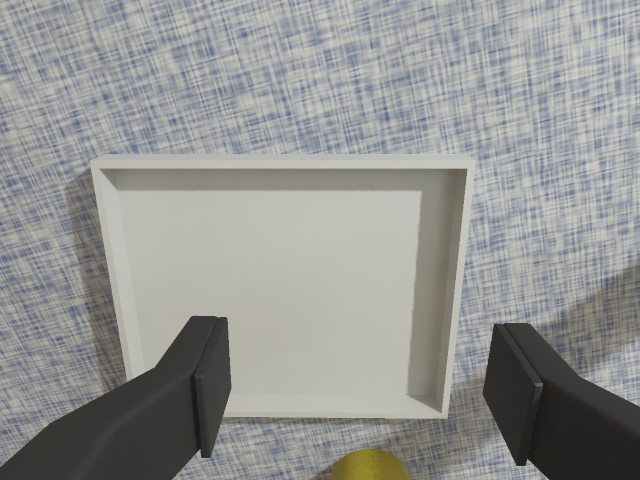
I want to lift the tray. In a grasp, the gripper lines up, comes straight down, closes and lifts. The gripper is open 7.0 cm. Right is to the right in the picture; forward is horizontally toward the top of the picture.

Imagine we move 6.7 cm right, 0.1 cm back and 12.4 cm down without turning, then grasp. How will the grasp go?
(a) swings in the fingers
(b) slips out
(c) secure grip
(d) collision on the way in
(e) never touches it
e

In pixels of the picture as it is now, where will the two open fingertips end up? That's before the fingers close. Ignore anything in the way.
(404, 220) and (540, 223)

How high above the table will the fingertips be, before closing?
2.6 cm

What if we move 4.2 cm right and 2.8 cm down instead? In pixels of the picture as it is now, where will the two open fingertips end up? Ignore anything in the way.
(374, 305) and (589, 310)

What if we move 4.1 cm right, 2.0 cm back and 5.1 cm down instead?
(365, 322) and (546, 326)
